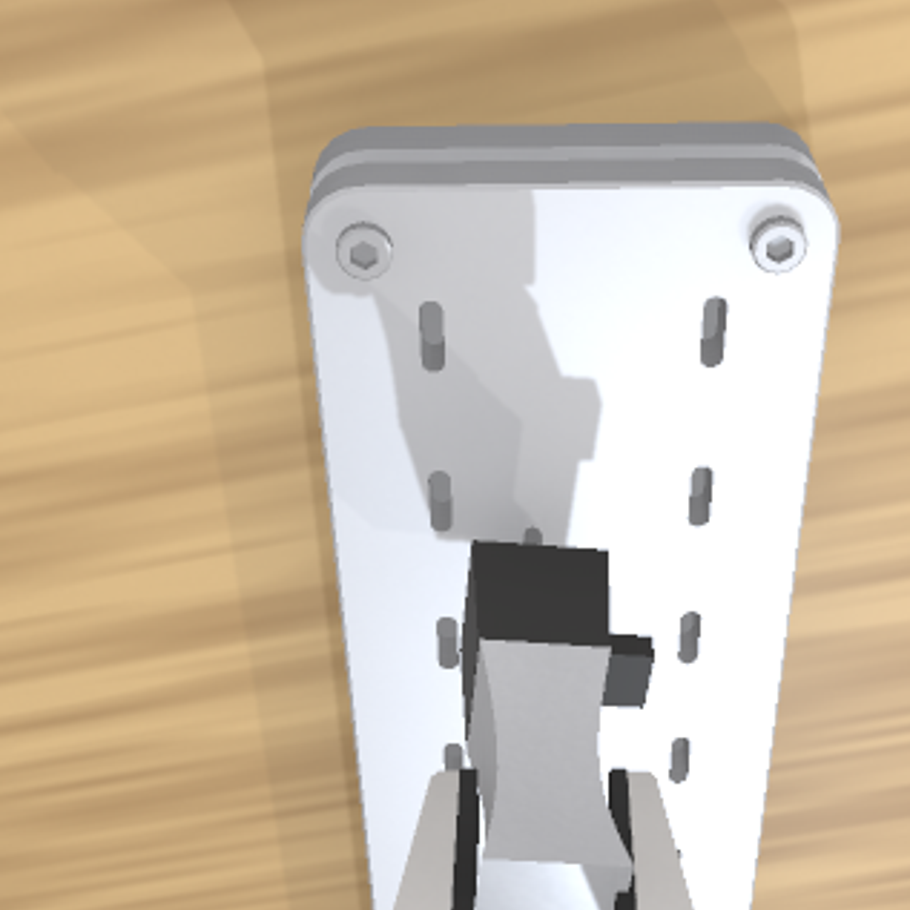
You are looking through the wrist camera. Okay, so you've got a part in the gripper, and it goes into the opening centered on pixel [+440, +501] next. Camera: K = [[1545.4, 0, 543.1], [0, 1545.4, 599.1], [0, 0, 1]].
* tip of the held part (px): (530,550)
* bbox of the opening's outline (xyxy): [428, 471, 452, 531]
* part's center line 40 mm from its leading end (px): (543,853)
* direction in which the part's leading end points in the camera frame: [-0.03, -0.63, 0.78]
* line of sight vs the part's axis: 37.3 degrees

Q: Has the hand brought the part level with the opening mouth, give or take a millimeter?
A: yes
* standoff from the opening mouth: 0.2 mm
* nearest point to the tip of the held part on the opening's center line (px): (440,502)
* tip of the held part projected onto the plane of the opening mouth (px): (530,550)
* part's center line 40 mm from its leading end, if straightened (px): (543,853)

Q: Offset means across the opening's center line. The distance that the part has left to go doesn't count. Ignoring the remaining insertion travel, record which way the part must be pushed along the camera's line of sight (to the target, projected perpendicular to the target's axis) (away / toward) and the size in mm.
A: Toward, 6.0 mm

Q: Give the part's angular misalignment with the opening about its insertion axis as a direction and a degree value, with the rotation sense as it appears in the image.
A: clockwise 6.6 deg

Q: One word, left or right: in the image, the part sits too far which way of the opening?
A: right

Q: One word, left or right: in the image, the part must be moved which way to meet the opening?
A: left
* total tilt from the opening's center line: 0.0 degrees
